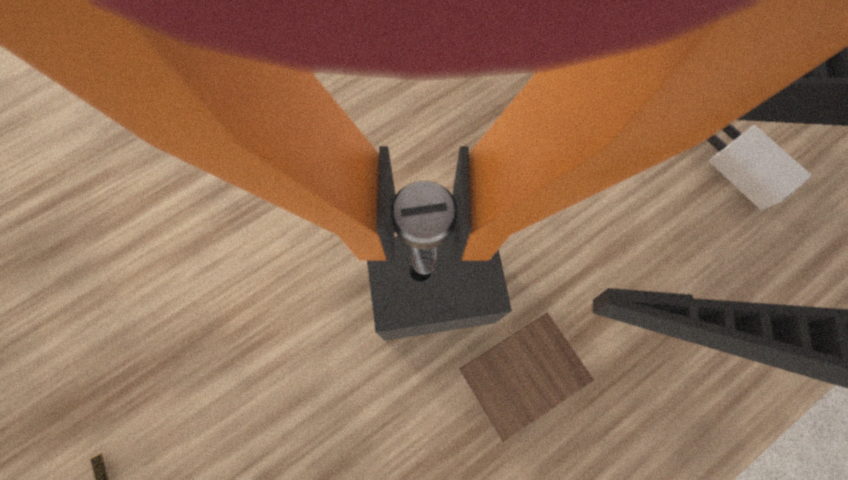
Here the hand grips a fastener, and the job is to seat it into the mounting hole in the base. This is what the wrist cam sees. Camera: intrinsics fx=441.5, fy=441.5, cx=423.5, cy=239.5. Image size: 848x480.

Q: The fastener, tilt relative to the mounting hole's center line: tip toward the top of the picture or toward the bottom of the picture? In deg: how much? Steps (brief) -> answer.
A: Tip at (424, 263)
50 mm back along its center line: (424, 223)
If it were straight, that would be at (424, 223)
The difference has a component of 0.3 px toward the bottom of the picture
At about 3.09 px/mm, that's 0.3 / 3.09 = 0.1 mm
Its tail end leans asin(0.1 / 50) = 0° that way
Final answer: 0°
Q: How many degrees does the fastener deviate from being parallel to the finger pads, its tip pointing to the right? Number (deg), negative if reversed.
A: 0
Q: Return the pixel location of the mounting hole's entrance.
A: (420, 270)
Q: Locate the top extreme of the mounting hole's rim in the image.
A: (420, 259)
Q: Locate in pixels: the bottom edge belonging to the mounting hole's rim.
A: (420, 281)
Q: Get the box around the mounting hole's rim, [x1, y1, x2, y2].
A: [409, 259, 431, 281]
